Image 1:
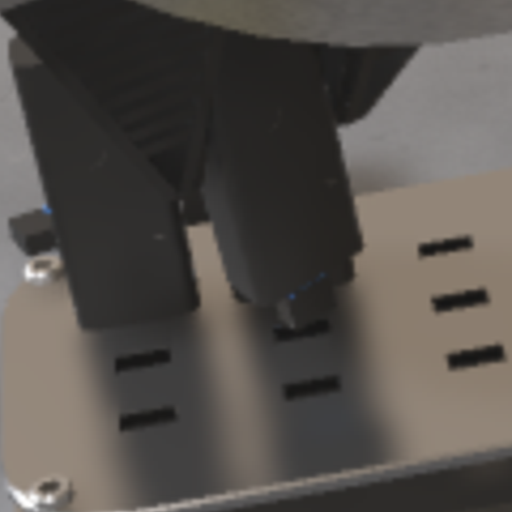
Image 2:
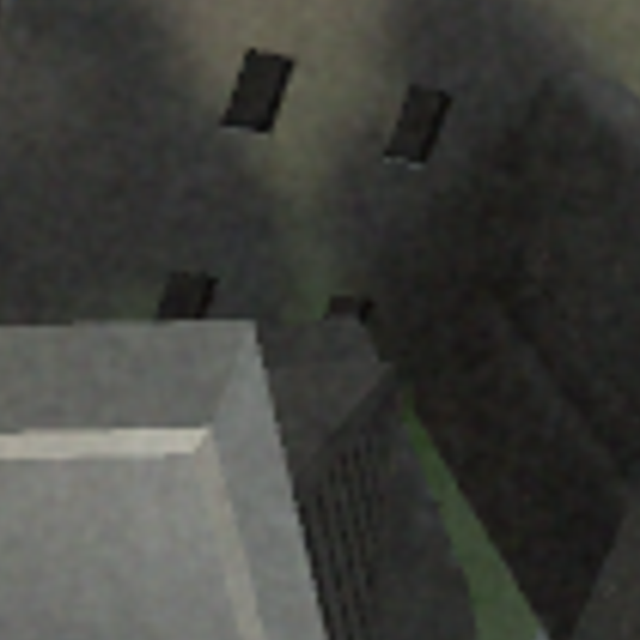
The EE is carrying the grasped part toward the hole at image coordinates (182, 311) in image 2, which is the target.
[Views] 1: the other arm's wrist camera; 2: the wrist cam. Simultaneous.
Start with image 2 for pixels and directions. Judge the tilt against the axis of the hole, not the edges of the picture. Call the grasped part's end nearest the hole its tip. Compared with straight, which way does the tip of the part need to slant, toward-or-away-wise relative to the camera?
Toward the camera
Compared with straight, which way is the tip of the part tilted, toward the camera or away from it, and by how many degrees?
Away from the camera, 7.4°
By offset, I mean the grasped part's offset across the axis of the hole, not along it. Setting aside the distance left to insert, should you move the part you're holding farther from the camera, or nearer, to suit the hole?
Nearer
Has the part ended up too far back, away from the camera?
Yes
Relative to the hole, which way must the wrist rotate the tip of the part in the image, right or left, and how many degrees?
Left, 4.7 degrees
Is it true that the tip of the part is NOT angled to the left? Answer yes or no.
yes
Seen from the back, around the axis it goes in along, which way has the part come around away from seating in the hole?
Counterclockwise
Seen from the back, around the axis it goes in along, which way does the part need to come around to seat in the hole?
Clockwise
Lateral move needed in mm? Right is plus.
-5.9 mm
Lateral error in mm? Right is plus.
5.9 mm
